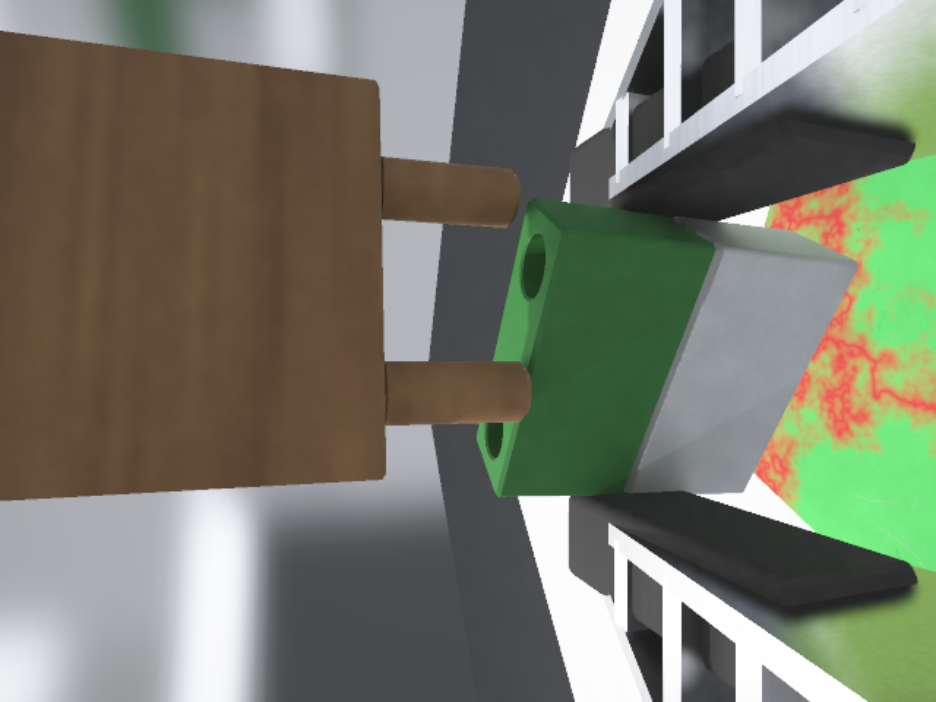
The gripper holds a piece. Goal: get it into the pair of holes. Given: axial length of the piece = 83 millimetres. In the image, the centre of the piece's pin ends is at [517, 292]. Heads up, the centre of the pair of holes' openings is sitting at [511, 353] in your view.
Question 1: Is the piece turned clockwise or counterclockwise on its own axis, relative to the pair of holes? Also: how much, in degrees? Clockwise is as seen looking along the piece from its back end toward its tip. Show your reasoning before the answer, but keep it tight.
Across its tip, its midline runs from [511, 173] to [524, 420]
Matched to the pair of holes, that would run from [542, 162] to [497, 398]
So it's rolled about 39° counterclockwise
Answer: Counterclockwise, 39 deg
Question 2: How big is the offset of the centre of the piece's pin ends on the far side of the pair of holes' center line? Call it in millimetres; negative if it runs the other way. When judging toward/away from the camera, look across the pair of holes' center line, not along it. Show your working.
Tip at [517, 292], pair of holes at [511, 353]
Gap along the axis ≈ 0.7 mm
Pushed straight in, it lands at [524, 293]
Its miss has a component of 9.1 px closer to the camera
Scale that way ≈ 3.41 px/mm
Offset = 9.1 / 3.41 = 2.7 mm
Answer: -2.7
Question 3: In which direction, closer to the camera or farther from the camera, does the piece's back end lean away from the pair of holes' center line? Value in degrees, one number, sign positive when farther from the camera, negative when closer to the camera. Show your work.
If it were straight, the piece would be seen about 71° from end-on
It's seen about 69° from end-on
Its back end leans 71 - 69 = 2° closer to the camera, so its tip points farther from the camera
Answer: -2
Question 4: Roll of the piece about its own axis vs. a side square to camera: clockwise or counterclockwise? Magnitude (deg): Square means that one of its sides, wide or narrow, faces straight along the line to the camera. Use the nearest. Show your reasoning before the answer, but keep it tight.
Across its tip, its midline runs from [511, 173] to [524, 420]
Square to the camera, that would run from [523, 162] to [512, 417]
So it's rolled about 15° counterclockwise
Answer: Counterclockwise, 15 deg
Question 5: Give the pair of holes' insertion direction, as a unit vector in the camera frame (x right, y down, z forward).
[0.97, 0.05, 0.26]
